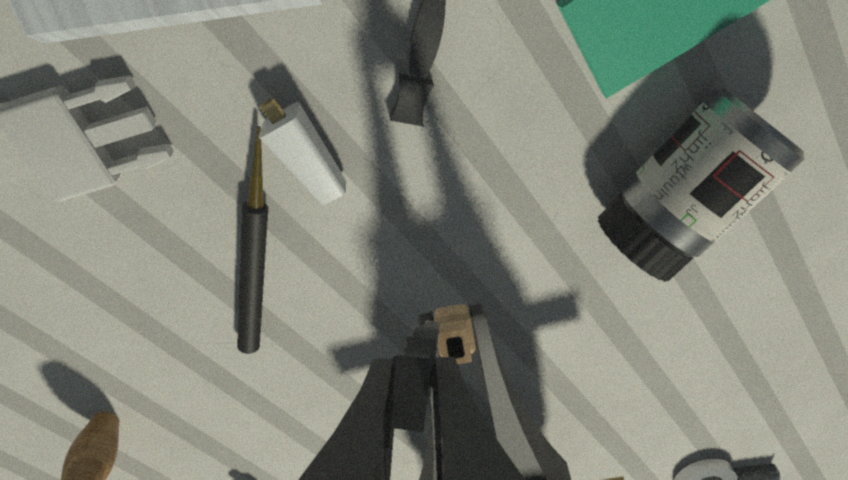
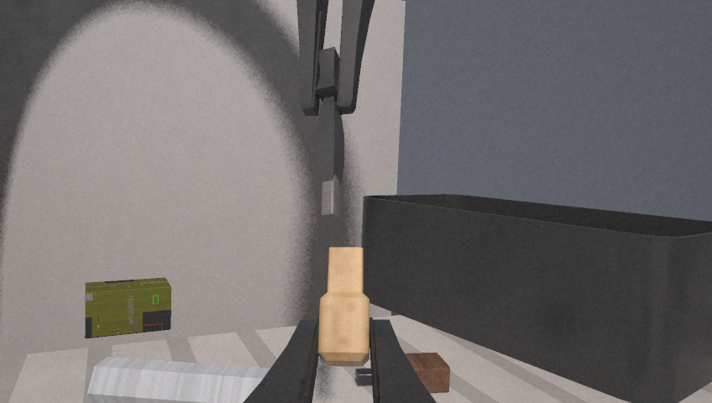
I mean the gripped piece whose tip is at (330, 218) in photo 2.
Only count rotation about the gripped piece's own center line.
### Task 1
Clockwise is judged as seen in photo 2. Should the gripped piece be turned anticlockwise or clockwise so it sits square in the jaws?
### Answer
Clockwise
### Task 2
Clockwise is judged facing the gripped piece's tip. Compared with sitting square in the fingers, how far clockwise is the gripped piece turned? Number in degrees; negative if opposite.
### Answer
-7.5
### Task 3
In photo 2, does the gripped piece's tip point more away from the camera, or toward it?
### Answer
Toward
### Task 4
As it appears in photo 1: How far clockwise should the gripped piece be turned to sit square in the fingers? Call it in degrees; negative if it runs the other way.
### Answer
-7.5
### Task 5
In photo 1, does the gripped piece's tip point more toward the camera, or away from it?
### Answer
Away
